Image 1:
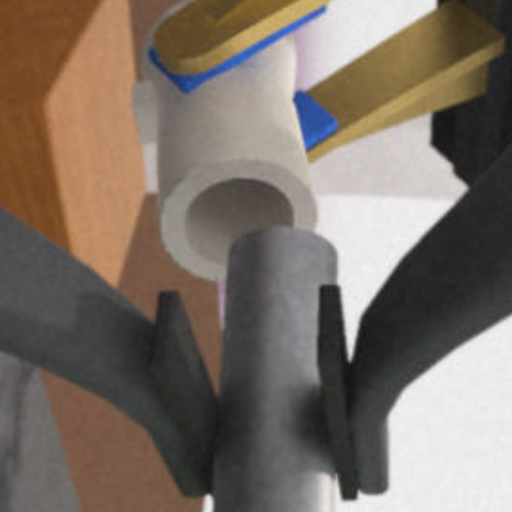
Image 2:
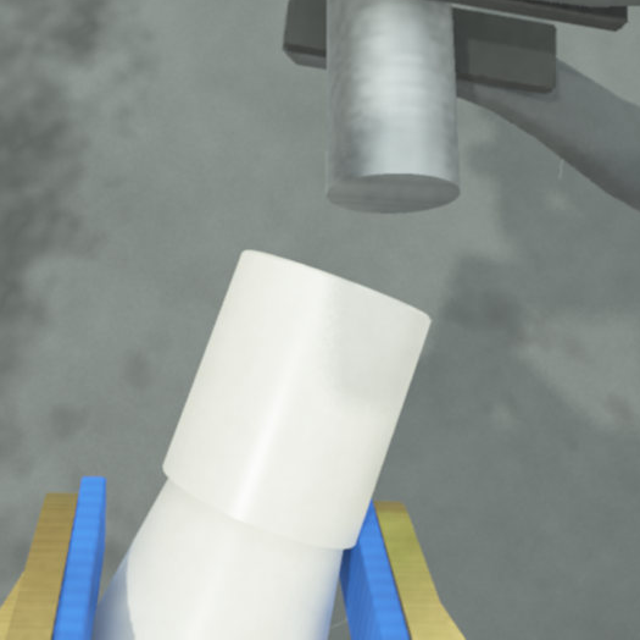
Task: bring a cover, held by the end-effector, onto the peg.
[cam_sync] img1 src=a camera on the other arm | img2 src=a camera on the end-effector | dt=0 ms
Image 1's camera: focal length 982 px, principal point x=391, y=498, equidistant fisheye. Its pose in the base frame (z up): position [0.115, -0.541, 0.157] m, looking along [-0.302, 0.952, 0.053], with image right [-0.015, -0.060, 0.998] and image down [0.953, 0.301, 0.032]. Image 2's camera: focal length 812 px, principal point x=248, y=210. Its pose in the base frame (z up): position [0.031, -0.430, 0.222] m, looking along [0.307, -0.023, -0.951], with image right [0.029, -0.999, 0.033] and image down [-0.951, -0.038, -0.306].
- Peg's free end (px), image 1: x=283, y=256
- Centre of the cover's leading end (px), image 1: x=239, y=223
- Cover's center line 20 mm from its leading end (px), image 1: x=228, y=136
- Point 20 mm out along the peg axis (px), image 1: x=290, y=122
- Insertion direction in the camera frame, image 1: [0.01, 0.95, -0.30]
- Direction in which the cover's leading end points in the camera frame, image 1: [0.19, 0.80, -0.57]
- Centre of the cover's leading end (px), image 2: x=336, y=284
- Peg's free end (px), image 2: x=392, y=194
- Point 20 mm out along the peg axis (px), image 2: x=397, y=409
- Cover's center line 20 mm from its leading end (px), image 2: x=266, y=478
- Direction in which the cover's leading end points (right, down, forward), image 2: [0.35, -0.93, 0.12]
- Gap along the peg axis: 7.7 mm
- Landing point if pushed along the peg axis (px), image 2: x=335, y=210
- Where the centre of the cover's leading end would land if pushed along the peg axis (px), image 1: x=235, y=277
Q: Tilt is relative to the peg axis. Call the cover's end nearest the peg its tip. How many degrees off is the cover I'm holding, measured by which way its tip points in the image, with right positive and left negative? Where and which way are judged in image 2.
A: 19.8°
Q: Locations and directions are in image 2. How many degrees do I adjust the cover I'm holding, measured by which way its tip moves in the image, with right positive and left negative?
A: -19.8°
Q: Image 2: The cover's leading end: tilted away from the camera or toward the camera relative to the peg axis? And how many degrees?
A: Toward, 6.5°
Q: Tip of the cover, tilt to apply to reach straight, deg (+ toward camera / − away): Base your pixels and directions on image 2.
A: -6.5°
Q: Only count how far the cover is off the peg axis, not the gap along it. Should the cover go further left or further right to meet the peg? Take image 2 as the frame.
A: right
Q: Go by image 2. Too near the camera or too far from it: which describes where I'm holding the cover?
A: Too far from it.
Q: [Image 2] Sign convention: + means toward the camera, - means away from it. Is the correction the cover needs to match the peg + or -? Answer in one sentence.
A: The correction is +.
